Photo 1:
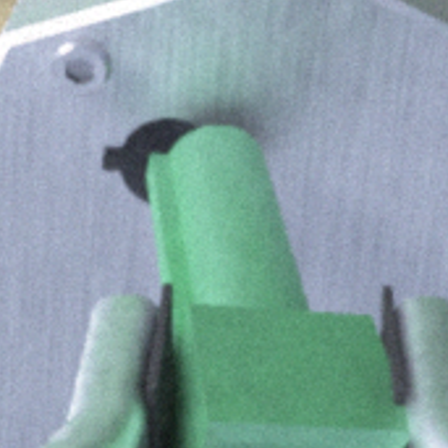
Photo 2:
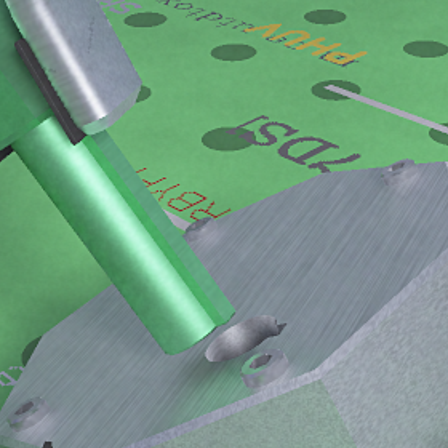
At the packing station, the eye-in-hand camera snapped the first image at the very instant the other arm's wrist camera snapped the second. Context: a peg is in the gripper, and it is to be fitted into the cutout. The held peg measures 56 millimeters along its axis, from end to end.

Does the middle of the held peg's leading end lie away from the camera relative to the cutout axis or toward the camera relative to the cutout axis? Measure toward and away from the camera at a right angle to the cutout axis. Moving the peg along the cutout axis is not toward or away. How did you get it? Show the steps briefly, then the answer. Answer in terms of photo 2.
Photo 2: tip at (197, 331), cutout at (241, 338)
Photo 1: tip at (215, 169), cutout at (169, 163)
Let g be the gap along the axis, d the offset away from photo 2's camera, and s the offset to the right in photo 2
s ≈ -5.1 mm
In photo 2 it looks 3.9 mm out along the axis: 0.93 g + 0.37 d + 0.01 s = 3.9
In photo 1 it looks 5.2 mm across the axis (right is positive): 0.7 d - 0.71 s = 5.2
Solving: g = 3.4 mm, d = 2.3 mm
=> away

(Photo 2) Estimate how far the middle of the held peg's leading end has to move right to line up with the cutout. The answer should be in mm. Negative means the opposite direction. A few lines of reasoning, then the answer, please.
Tip at (197, 331), cutout at (241, 338)
Gap along the axis ≈ 3.4 mm
Pushed straight in, it lands at (208, 350)
Its miss has a component of 34.7 px left
Scale that way ≈ 6.76 px/mm
Offset = 34.7 / 6.76 = 5.1 mm
=> +5.1

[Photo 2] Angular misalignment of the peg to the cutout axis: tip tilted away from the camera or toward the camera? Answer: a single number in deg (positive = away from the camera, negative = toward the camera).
-6

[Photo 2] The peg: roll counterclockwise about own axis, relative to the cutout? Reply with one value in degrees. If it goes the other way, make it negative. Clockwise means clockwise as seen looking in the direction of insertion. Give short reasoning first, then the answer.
Across its tip, its midline runs from (177, 354) to (216, 309)
Matched to the cutout, that would run from (180, 353) to (214, 310)
So it's rolled about 5° clockwise
=> -5

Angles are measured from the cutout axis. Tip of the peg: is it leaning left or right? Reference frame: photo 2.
Right.

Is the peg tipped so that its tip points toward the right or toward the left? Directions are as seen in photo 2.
Its tip points toward the right.
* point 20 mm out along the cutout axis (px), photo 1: (154, 256)
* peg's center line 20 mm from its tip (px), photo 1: (237, 266)
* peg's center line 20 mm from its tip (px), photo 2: (119, 224)
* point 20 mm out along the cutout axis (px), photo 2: (179, 223)
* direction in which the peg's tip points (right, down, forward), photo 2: [0.55, 0.81, 0.20]
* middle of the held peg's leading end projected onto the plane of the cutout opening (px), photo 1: (216, 155)
